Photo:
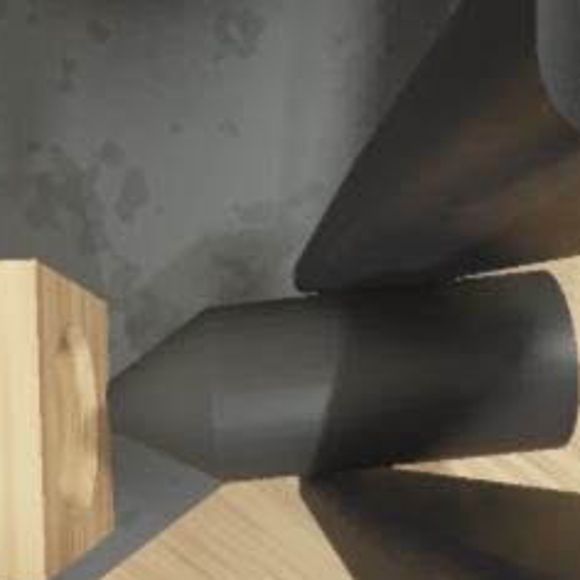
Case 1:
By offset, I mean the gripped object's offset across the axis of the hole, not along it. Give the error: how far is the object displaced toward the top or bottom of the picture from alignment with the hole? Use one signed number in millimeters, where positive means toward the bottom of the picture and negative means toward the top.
-2.1 mm
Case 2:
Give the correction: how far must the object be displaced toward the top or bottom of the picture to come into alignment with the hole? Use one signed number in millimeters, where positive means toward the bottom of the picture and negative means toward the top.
+2.1 mm
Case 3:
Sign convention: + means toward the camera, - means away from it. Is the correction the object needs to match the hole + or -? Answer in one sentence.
The correction is -.
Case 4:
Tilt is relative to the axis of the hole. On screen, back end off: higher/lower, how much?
Higher, 4°
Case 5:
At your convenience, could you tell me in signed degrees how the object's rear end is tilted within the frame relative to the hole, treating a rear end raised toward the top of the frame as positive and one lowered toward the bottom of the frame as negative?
+4°
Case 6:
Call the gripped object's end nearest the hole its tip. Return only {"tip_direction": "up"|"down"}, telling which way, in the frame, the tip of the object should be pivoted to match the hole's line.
{"tip_direction": "up"}
